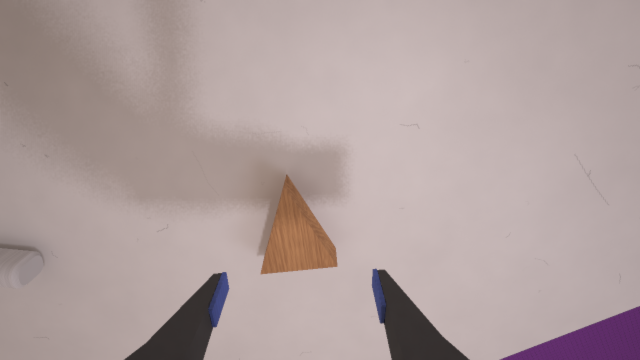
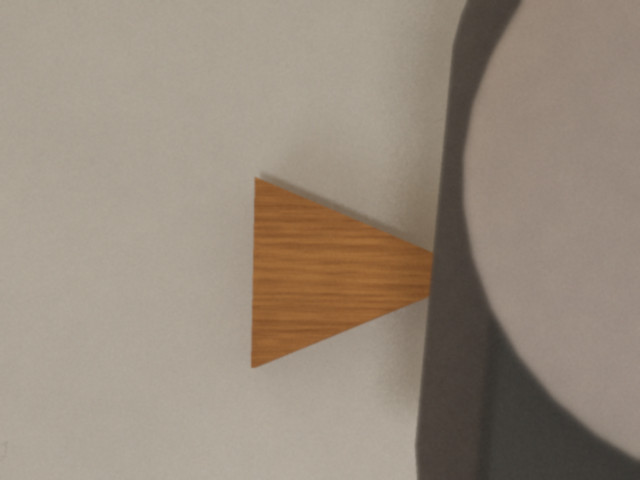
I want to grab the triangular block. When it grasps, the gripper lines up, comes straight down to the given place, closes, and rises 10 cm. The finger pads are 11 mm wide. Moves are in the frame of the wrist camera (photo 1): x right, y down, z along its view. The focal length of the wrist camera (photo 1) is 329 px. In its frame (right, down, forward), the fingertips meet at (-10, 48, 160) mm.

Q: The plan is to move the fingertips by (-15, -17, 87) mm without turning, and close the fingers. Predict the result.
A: It's held firmly, and lifts cleanly.

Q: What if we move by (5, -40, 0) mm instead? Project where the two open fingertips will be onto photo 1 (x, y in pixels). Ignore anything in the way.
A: (239, 196) and (382, 193)

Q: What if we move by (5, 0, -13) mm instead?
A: (232, 288) and (388, 285)

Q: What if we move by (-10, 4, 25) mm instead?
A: (222, 273) and (346, 270)

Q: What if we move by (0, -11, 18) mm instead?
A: (237, 248) and (366, 246)
